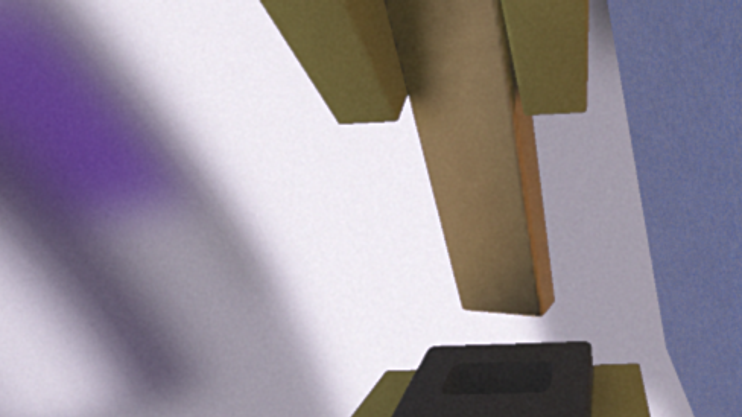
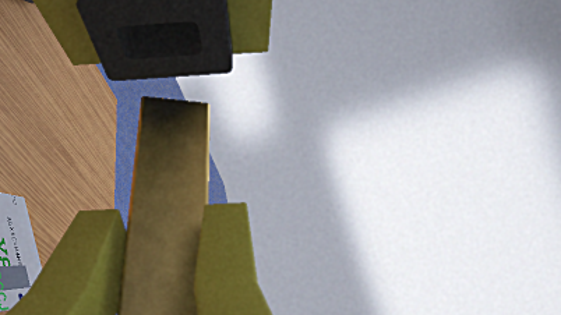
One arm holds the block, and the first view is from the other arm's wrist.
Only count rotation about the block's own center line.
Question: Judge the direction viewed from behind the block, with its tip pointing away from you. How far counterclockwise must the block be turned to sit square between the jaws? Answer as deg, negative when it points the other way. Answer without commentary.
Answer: 14

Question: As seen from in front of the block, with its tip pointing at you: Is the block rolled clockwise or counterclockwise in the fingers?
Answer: Counterclockwise

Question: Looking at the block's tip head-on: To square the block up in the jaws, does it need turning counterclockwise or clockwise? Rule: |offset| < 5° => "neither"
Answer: Clockwise

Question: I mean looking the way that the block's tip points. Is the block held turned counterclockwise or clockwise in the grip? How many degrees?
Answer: Clockwise, 14°
